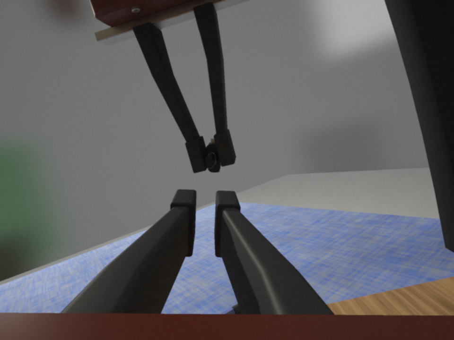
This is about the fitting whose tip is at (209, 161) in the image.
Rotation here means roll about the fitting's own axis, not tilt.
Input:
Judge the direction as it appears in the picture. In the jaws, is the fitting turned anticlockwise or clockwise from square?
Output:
clockwise
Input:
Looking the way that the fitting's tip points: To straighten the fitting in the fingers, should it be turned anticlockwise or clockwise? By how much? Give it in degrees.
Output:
clockwise, 10 degrees
